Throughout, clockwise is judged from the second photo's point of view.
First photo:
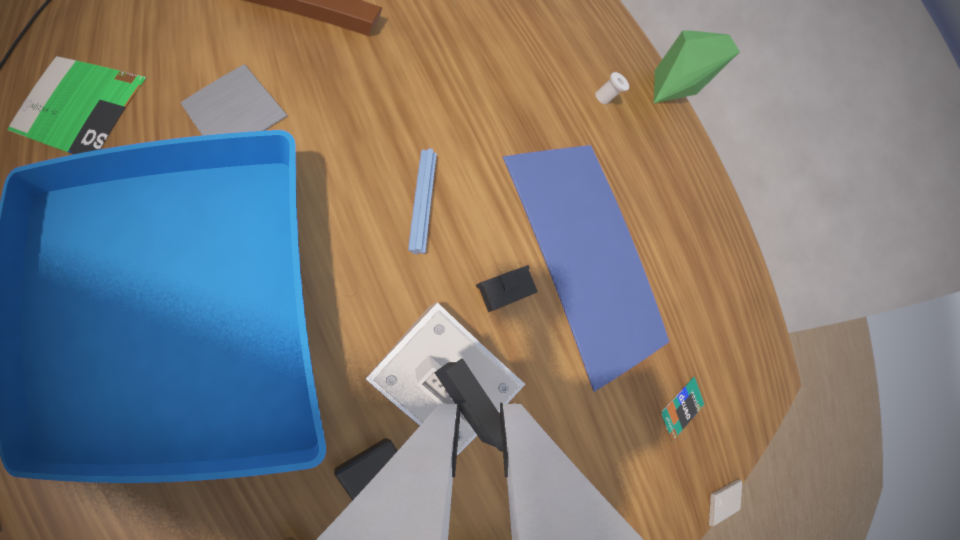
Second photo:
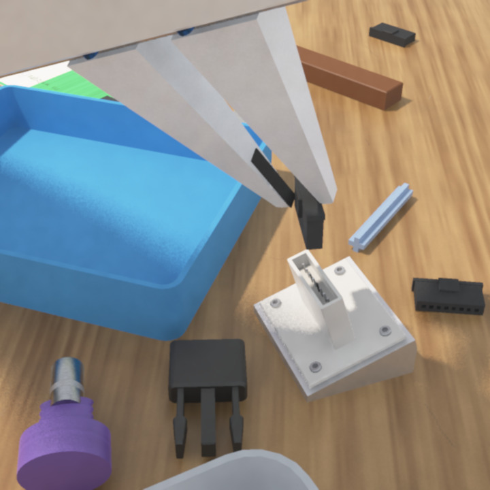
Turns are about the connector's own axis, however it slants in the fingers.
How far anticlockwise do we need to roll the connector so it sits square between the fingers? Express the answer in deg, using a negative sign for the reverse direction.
-35
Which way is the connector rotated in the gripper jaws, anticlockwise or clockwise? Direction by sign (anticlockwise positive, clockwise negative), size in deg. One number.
35
